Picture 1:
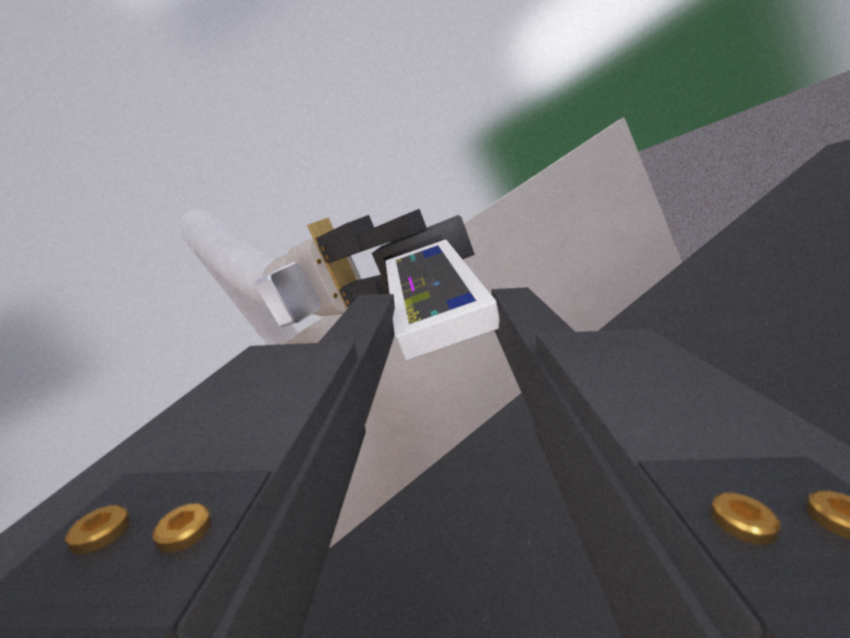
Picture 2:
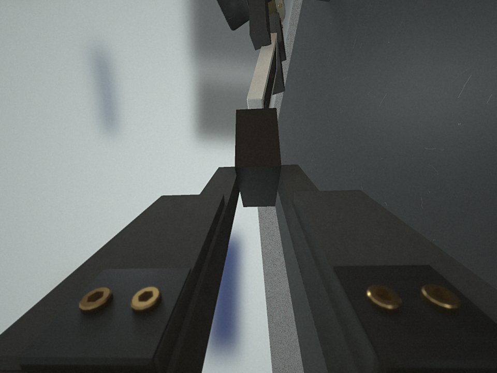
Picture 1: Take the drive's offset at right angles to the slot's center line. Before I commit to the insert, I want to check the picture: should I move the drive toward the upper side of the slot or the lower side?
Move it toward the lower side in the picture.
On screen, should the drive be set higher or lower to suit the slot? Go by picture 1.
lower
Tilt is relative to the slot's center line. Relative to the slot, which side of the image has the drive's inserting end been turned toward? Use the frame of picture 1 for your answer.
Left
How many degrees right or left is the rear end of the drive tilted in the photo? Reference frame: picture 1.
9° right.
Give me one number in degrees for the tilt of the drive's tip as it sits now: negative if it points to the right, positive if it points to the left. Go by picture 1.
+9°
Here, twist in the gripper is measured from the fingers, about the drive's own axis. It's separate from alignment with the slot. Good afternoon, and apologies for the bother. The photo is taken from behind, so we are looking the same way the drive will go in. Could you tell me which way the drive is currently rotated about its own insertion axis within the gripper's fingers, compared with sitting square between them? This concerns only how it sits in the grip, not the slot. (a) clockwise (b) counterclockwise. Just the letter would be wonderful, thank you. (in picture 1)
b
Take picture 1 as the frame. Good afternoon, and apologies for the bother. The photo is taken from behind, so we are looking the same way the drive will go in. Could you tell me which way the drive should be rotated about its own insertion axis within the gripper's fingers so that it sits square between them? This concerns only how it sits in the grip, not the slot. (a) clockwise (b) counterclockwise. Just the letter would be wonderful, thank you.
a
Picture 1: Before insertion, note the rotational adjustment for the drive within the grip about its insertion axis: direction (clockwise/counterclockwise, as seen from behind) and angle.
Clockwise, 14°
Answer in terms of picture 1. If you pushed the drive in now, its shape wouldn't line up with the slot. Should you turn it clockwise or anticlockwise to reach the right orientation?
Turn it anticlockwise.
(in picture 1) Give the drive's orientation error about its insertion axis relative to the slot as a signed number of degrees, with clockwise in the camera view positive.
3°
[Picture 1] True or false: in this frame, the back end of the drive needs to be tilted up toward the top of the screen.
True
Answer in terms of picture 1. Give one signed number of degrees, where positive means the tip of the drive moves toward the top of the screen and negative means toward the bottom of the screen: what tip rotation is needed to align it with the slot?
-7
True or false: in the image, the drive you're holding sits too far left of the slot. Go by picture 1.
False
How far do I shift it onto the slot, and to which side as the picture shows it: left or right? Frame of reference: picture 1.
2.6 mm to the left
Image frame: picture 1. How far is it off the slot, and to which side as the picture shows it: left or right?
2.6 mm to the right
